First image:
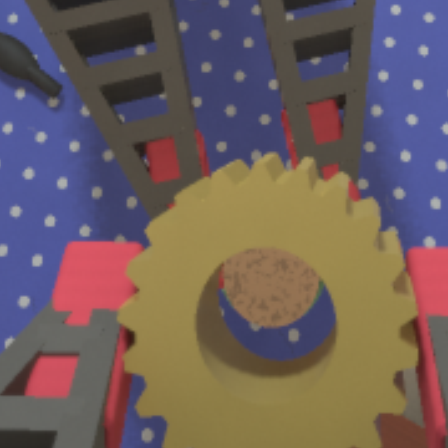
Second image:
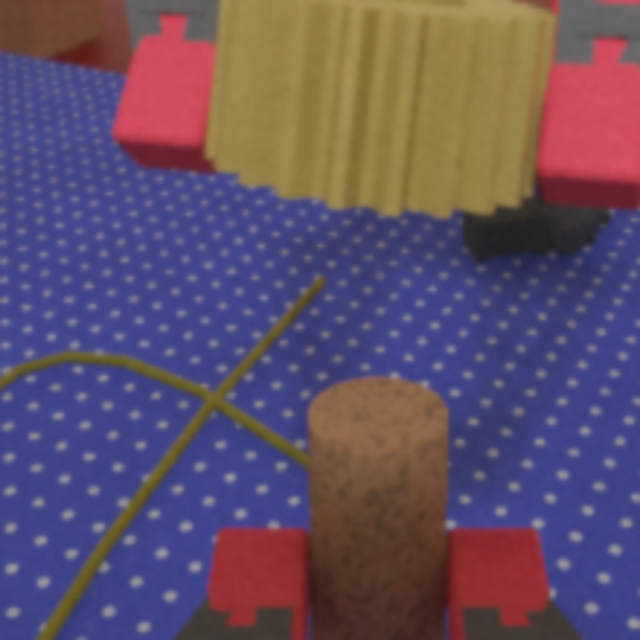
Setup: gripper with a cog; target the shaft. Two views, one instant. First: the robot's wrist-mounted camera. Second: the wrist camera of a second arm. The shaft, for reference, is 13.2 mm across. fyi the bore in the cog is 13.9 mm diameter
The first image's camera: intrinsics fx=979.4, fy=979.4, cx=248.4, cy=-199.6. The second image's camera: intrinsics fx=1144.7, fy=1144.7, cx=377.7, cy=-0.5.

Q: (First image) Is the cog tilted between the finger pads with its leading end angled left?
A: no
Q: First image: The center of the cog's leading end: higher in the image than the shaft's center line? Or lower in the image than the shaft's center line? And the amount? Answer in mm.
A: 1 mm lower
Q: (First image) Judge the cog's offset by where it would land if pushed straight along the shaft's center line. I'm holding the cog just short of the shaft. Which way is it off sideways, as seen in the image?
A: Right.
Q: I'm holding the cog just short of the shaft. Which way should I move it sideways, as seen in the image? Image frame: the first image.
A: Left.
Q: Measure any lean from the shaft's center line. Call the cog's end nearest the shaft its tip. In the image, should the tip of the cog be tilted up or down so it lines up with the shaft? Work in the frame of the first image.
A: down
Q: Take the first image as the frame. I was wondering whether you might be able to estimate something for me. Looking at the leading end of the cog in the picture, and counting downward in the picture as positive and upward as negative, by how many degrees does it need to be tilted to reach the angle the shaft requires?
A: +7°
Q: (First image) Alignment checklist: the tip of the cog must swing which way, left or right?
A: left
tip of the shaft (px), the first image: [271, 272]
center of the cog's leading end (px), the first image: [279, 291]
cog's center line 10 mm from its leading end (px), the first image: [271, 311]
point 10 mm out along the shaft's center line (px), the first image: [271, 276]
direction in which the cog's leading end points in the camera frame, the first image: [0.11, 0.28, 0.95]
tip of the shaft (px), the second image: [378, 413]
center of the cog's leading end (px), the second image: [370, 166]
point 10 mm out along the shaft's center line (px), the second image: [378, 315]
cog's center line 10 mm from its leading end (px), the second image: [382, 57]
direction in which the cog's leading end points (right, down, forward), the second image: [-0.11, 0.99, 0.10]
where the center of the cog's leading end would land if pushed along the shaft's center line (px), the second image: [370, 406]
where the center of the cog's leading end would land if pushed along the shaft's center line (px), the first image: [278, 280]
